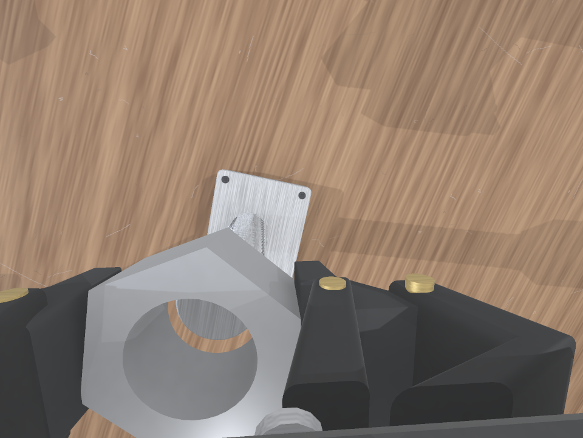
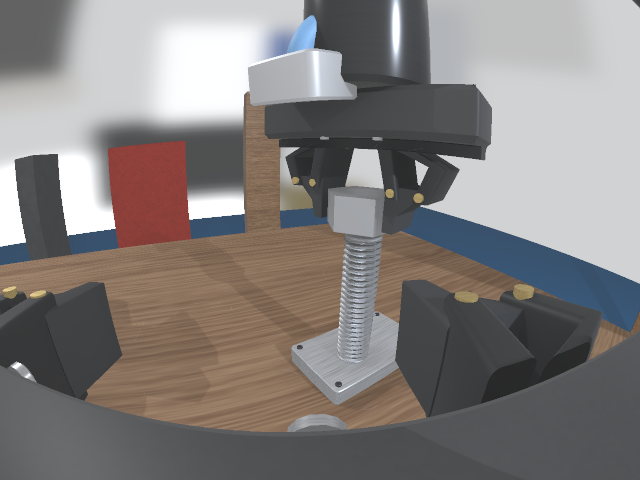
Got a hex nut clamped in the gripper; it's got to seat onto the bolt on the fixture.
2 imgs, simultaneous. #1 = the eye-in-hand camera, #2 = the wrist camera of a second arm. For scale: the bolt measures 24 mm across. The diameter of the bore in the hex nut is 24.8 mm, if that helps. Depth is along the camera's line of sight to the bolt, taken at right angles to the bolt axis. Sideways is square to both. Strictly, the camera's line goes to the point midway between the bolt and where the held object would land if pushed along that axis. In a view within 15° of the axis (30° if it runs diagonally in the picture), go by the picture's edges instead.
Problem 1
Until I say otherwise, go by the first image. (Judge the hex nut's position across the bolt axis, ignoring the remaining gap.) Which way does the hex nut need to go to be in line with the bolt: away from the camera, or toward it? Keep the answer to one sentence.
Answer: It needs to go away from the camera.
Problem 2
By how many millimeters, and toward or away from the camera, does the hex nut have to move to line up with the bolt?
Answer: 2 mm away from the camera.
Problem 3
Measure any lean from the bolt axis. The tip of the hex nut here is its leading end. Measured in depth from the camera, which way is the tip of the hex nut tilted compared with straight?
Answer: Away from the camera
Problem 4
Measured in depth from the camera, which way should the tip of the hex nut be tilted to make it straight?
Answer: Toward the camera
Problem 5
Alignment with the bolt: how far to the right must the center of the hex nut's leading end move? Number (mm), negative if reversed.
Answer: 0
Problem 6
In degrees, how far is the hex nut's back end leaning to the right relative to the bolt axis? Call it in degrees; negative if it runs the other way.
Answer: -1.5
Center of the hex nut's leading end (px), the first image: (216, 309)
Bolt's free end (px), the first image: (216, 304)
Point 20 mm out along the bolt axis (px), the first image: (196, 351)
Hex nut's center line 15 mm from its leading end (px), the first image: (199, 344)
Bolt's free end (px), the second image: (363, 233)
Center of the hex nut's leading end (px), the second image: (361, 225)
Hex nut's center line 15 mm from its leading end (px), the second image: (363, 200)
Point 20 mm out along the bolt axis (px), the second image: (366, 201)
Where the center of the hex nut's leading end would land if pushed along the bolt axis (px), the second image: (361, 233)
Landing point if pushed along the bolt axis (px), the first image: (220, 300)
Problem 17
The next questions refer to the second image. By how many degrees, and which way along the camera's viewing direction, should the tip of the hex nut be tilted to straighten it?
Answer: 2.1° toward the camera
